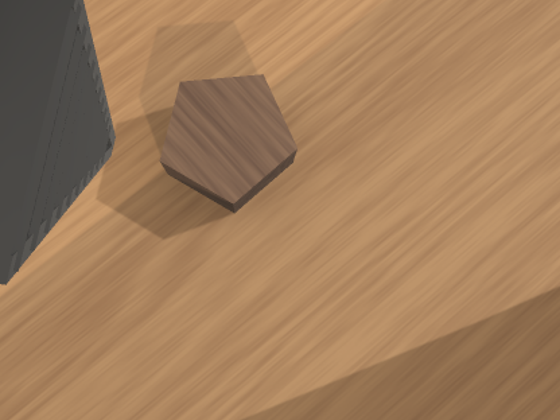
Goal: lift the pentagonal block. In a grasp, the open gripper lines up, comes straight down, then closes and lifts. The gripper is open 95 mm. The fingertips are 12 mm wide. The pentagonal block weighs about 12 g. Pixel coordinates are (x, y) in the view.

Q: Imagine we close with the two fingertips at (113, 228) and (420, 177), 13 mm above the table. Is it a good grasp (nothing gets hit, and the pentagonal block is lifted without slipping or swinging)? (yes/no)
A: no
